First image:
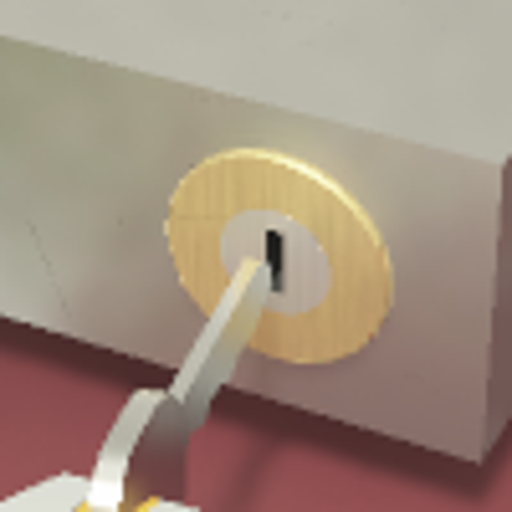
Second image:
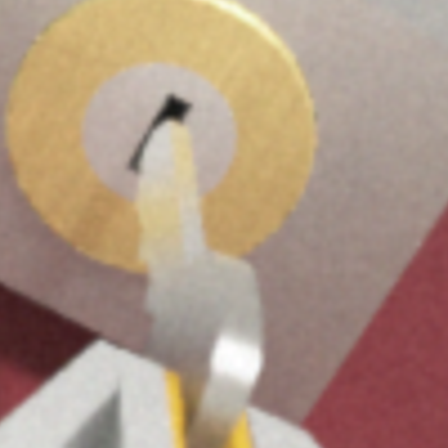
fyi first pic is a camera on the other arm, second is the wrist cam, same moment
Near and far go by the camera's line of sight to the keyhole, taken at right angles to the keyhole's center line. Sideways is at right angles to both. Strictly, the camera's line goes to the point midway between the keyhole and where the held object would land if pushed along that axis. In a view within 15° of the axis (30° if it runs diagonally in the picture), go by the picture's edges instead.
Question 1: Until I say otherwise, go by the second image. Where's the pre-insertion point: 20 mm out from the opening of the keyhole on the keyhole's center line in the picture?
(138, 230)
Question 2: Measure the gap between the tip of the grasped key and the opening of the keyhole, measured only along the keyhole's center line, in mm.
3.0
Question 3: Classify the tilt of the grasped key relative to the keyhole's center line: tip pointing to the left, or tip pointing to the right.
left
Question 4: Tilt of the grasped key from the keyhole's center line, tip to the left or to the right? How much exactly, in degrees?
8° left
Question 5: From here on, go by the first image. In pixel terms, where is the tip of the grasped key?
(263, 274)
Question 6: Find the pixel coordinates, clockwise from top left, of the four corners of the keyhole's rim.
(265, 228), (284, 234), (284, 294), (265, 289)
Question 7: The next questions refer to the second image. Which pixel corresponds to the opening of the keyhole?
(159, 136)
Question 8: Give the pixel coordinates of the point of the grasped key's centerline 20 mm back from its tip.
(169, 257)
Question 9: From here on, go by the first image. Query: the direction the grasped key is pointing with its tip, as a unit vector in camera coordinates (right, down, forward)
[0.29, -0.51, 0.81]
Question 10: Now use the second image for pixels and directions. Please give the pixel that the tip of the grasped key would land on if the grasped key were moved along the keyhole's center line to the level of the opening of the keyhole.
(160, 133)
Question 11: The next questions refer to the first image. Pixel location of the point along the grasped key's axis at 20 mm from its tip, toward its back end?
(204, 379)
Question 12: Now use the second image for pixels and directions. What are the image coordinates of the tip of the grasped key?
(157, 146)
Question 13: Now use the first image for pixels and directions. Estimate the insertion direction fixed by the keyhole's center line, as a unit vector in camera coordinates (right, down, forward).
[0.42, -0.49, 0.76]
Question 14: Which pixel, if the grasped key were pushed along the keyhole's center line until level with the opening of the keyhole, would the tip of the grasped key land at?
(275, 260)
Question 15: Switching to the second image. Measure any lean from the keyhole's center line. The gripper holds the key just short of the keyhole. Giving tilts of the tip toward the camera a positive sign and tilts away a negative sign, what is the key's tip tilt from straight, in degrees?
+2°
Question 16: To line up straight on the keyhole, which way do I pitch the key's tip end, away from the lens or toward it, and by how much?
Away from the lens, 2°
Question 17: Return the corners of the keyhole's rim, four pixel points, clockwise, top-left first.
(169, 91), (193, 104), (148, 179), (125, 167)
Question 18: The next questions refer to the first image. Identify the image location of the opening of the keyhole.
(274, 261)
